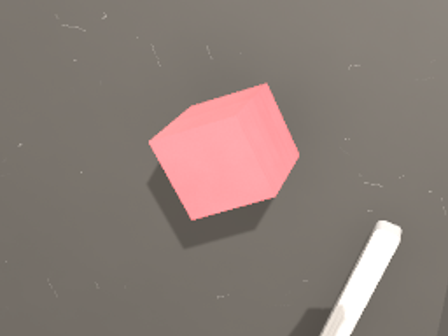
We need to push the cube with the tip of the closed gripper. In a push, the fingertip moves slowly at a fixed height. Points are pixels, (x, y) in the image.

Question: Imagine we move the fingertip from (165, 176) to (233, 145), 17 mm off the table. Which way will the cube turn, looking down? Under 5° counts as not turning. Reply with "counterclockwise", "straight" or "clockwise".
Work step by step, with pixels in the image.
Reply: In the image, it goes mostly right.
The center of mass is at (230, 149). Projected to the push's height, it's at (233, 145).
The push's line passes through the center of mass.
Pushing right, through the center of mass, slides it with almost no turn.
Answer: straight
